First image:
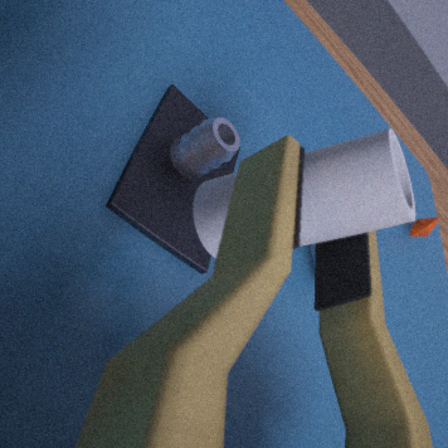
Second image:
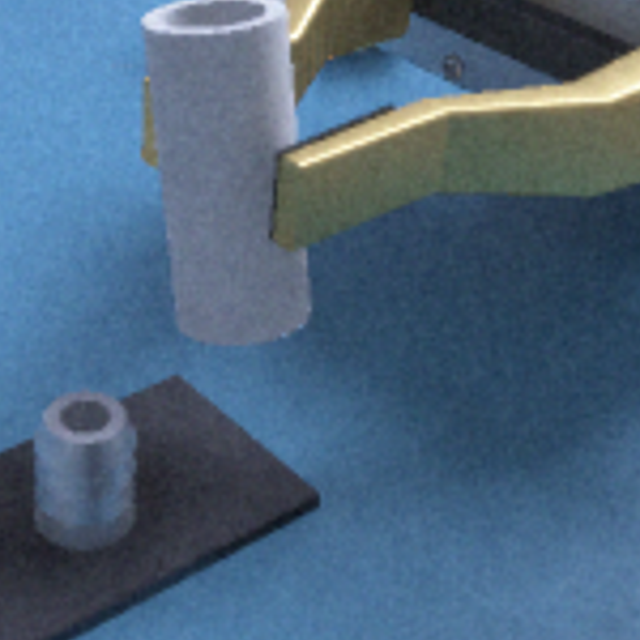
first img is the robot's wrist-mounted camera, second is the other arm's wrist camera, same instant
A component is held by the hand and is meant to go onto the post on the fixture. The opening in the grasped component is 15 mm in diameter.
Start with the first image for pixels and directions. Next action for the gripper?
Tilt the component's tail end 11° up in the image and 7° towards the camera, pivoting on its leading end. Move the component 19 mm up in the image and 25 mm away from the camera. Then slide it straight on.
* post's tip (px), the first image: [226, 134]
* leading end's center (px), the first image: [217, 220]
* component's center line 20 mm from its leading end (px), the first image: [288, 203]
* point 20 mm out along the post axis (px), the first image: [277, 103]
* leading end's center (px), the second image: [244, 316]
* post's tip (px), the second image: [85, 416]
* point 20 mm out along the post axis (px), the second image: [85, 299]
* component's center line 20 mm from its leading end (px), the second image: [231, 193]
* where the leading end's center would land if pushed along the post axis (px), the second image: [243, 329]
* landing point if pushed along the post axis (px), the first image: [210, 223]
